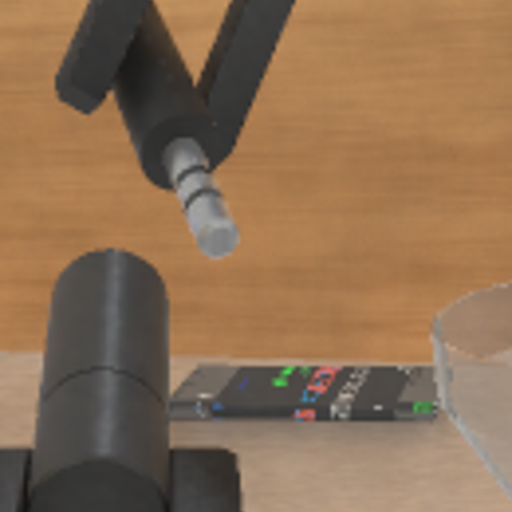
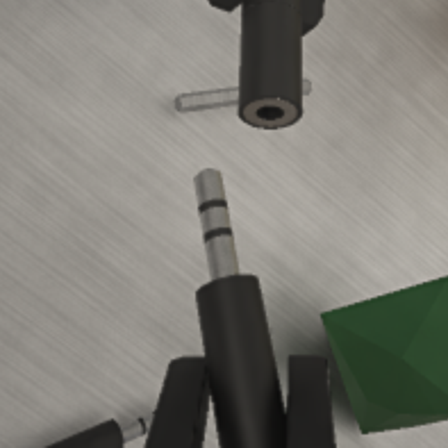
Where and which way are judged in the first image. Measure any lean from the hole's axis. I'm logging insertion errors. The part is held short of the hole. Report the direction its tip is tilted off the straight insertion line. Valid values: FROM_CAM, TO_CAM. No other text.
FROM_CAM
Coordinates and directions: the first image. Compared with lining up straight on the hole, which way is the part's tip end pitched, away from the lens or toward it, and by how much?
Away from the lens, 4°
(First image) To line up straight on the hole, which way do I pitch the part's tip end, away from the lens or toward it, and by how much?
Toward the lens, 4°
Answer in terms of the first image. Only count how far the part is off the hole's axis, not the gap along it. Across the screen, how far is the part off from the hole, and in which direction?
8.5 mm to the right
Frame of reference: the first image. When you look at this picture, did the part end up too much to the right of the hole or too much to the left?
right
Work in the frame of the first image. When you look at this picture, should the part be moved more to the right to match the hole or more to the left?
left
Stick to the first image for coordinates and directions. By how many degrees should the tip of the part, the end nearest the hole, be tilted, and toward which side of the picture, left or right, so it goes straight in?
12° to the left
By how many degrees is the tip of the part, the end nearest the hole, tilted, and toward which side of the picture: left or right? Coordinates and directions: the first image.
12° to the right
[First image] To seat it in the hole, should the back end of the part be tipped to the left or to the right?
right
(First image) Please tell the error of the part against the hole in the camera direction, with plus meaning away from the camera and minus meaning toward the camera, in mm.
+0.8 mm
